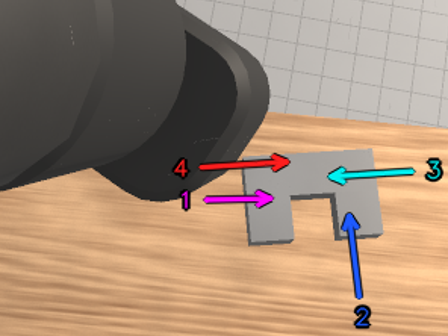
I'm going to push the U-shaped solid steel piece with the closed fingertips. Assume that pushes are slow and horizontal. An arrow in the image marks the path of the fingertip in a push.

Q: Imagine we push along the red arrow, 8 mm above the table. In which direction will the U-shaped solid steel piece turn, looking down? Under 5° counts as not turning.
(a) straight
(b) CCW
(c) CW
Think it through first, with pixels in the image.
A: The push goes from [201, 167] to [286, 161].
In the image, it goes mostly right.
The center of mass is at [309, 193].
The push's line passes above the center of mass.
Pushing right, above the center of mass, turns it clockwise.
Answer: c
